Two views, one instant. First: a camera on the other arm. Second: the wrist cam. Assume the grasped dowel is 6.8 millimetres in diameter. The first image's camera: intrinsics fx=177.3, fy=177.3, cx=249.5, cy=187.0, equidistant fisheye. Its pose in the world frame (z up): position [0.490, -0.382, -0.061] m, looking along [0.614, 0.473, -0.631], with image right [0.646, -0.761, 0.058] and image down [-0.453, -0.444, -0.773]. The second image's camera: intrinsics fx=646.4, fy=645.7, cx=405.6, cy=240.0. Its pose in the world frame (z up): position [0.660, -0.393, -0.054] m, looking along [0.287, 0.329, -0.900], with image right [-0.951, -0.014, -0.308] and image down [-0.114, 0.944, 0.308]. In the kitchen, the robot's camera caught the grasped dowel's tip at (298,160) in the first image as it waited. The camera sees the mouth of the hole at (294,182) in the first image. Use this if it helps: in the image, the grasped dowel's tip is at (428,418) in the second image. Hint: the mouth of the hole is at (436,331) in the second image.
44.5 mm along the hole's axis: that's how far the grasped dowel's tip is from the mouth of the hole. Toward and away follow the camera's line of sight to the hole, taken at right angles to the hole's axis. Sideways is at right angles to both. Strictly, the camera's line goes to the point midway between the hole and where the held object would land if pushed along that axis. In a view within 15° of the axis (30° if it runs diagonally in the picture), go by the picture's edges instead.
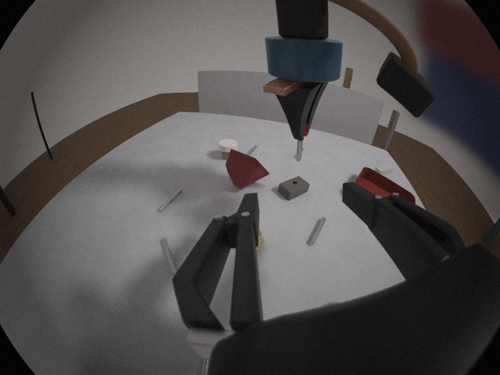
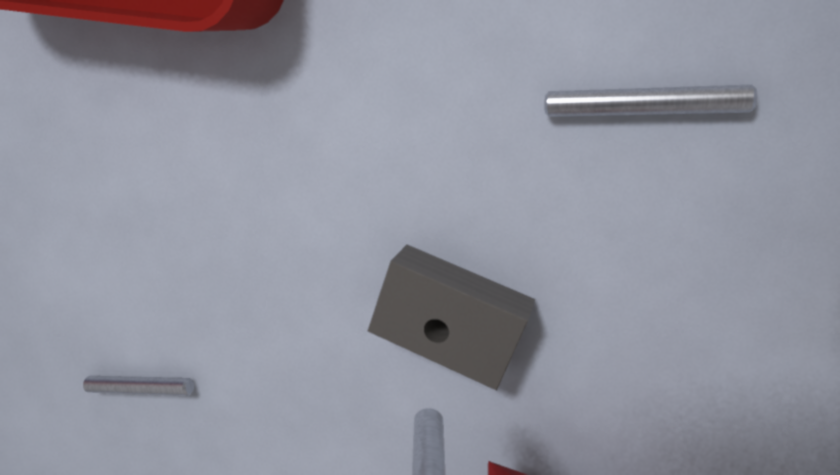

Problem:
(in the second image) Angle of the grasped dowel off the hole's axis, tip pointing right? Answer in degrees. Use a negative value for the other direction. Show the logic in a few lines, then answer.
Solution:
Tip at (428,418)
10 mm back along its center line: (428,445)
If it were straight, that would be at (415,444)
The difference has a component of 12.0 px right
At about 4.71 px/mm, that's 12.0 / 4.71 = 2.5 mm
Its rear end leans asin(2.5 / 10) = 14° that way, so its tip points left
Answer: -14
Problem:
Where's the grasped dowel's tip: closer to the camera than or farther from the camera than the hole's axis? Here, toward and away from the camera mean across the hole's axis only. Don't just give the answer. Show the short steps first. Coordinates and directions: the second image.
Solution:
The second image: tip at (428,418), hole at (436,331)
The first image: tip at (298,160), hole at (294,182)
Let g be the gap along the axis, d the offset away from the second image's camera, and s the offset to the right in the second image
s ≈ 9.2 mm
In the second image it looks 17.9 mm out along the axis: 0.51 g + 0.86 d - 0.04 s = 17.9
In the first image it looks 30.6 mm out along the axis: 0.82 g + 0.4 d - 0.42 s = 30.6
Solving: g = 44.6 mm, d = -5.2 mm
Answer: closer
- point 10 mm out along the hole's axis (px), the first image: (296,177)
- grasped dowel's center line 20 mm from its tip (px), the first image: (299,149)
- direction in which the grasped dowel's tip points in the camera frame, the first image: [0.12, 0.62, 0.78]
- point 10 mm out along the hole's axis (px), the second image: (426,346)
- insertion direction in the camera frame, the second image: [0.31, -0.31, 0.90]
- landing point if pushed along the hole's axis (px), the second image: (470,333)
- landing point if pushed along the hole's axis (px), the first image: (292,185)
